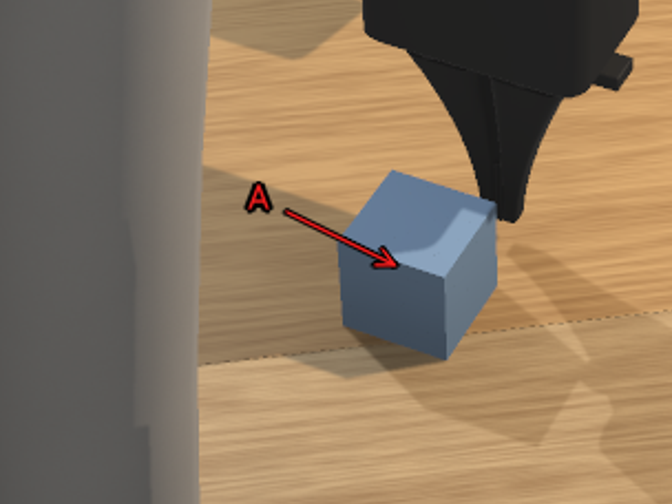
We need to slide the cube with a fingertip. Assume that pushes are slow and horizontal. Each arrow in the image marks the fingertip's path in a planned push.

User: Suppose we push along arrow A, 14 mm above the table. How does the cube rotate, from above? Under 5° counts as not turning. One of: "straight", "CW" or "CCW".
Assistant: straight
